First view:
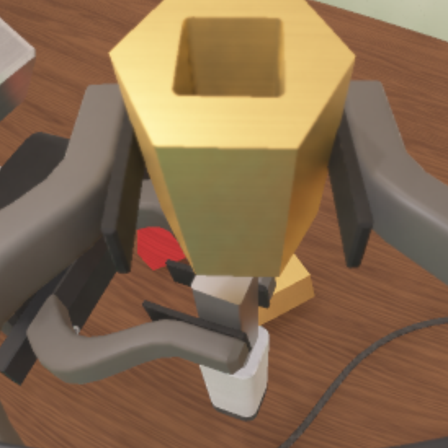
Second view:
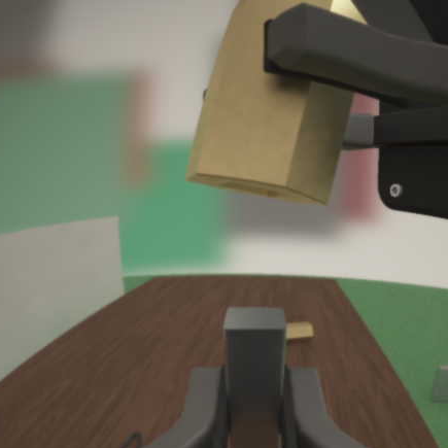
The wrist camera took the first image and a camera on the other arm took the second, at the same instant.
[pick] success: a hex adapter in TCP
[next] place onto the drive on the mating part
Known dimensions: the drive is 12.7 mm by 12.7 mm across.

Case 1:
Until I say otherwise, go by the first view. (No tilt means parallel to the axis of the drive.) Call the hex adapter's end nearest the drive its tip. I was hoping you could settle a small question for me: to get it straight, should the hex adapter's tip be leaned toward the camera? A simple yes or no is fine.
Yes
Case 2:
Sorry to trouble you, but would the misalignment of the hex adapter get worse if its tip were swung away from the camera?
Yes
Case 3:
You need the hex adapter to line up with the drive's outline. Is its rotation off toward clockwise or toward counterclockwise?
It's off toward counterclockwise.
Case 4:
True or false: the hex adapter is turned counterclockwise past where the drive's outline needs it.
True
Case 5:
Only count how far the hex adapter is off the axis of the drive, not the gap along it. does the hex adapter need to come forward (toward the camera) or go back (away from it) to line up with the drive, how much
back, 1.0 mm
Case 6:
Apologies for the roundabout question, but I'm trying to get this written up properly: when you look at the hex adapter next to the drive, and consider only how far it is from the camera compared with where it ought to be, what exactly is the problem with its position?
It's too close to the camera
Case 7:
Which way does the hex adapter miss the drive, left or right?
right
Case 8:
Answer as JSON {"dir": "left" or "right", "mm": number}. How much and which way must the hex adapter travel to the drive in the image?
{"dir": "left", "mm": 4.1}
